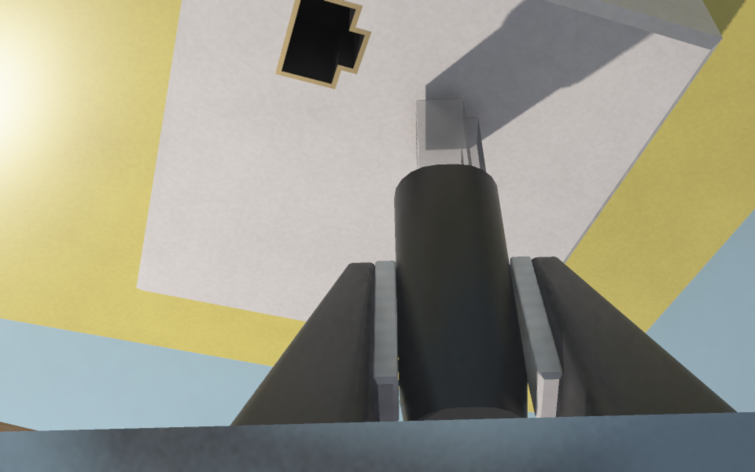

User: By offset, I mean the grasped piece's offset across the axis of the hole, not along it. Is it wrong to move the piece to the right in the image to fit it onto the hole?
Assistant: Yes
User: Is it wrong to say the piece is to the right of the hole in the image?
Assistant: No
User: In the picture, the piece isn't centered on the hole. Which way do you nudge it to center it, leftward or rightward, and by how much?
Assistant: Leftward, 16.7 mm
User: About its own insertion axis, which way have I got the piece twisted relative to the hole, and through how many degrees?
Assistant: Counterclockwise, through 20 degrees.
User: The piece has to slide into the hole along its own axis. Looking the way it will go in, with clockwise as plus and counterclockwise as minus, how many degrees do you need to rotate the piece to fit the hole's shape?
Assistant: +20°
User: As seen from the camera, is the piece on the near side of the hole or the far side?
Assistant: far
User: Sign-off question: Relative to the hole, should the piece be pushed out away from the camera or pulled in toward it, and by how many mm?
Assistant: In toward the camera, 14.2 mm
